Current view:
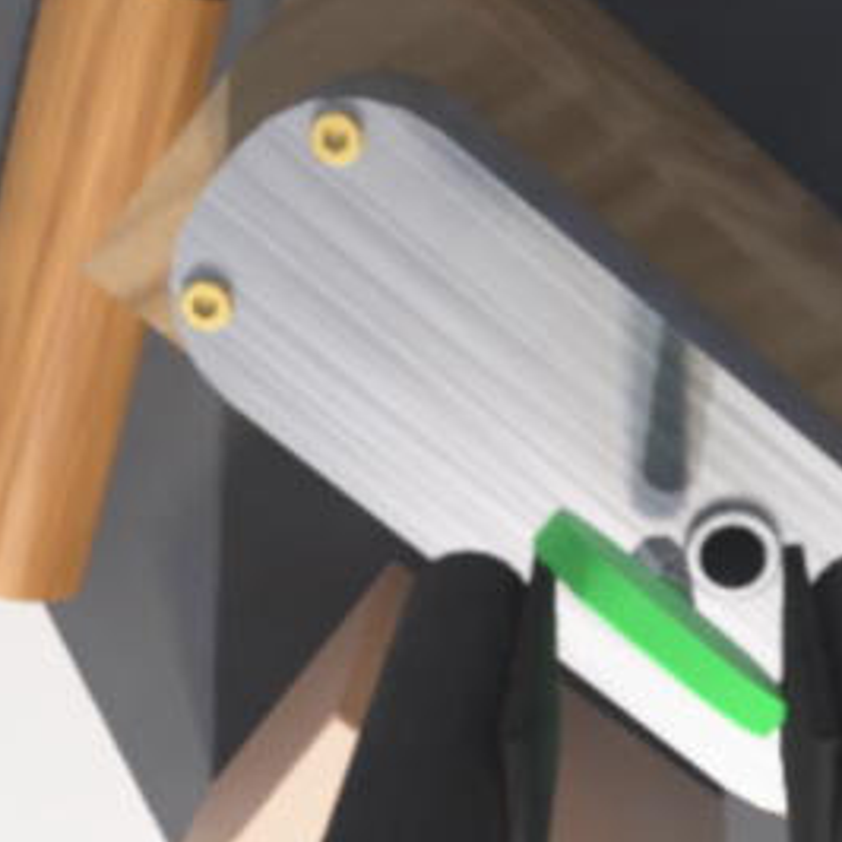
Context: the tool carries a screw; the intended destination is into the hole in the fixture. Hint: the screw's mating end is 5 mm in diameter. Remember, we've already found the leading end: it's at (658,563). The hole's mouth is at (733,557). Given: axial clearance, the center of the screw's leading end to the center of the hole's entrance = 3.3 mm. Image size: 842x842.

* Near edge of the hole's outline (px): (732,523)
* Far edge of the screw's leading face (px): (659,592)
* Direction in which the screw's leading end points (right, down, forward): [-0.02, -0.16, 0.99]
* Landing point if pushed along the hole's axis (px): (658,550)
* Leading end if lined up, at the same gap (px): (734,570)

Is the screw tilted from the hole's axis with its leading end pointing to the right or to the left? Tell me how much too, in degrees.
Left, 1.4 degrees

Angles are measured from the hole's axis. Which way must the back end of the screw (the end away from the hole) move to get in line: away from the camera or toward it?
Away from the camera

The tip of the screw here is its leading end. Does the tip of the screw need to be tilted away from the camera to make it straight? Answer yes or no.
no
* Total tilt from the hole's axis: 12.4 degrees
